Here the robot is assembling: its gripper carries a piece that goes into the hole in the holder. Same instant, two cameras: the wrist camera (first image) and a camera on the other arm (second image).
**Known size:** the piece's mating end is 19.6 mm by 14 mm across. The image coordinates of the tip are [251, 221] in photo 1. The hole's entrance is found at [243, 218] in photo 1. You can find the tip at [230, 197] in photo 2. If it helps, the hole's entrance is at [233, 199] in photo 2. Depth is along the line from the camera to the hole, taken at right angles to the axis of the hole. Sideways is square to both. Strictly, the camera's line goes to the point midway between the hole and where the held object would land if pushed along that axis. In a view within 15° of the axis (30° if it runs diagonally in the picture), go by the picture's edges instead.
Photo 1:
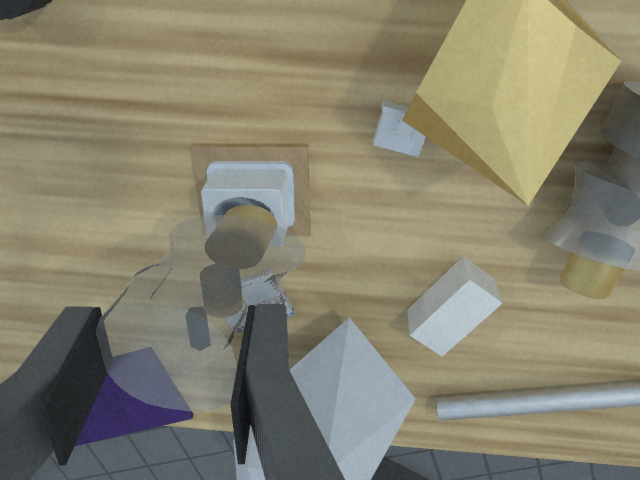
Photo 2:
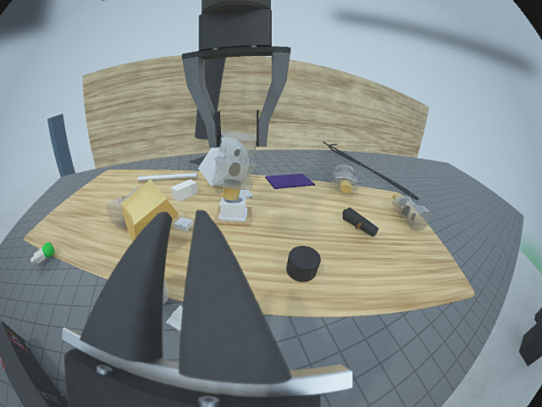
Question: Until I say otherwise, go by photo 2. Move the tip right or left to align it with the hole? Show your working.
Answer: Tip at [230, 197], hole at [233, 199]
Gap along the axis ≈ 2.5 mm
Pushed straight in, it lands at [230, 199]
Its miss has a component of 2.8 px left
Scale that way ≈ 0.86 px/mm
Offset = 2.8 / 0.86 = 3.3 mm
=> right
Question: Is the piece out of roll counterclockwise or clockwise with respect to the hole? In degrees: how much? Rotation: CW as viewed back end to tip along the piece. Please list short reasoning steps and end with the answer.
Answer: Across its tip, its midline runs from [222, 196] to [238, 198]
Matched to the hole, that would run from [222, 196] to [238, 198]
So it's rolled about 0°
=> 0°
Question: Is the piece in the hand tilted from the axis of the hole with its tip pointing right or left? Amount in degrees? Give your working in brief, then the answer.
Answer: Tip at [230, 197]
50 mm back along its center line: [236, 156]
If it were straight, that would be at [229, 156]
The difference has a component of 6.5 px right
At about 0.95 px/mm, that's 6.5 / 0.95 = 6.8 mm
Its back end leans asin(6.8 / 50) = 8° that way, so its tip points left
=> 8° left
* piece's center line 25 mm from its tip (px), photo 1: [228, 259]
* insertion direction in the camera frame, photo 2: [-0.06, 0.83, 0.55]
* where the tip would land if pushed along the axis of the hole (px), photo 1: [252, 218]
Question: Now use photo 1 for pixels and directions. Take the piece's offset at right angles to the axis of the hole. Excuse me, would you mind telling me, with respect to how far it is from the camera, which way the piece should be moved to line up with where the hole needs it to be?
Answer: Farther from the camera
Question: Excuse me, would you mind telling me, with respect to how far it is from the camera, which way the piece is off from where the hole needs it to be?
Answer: Too near the camera
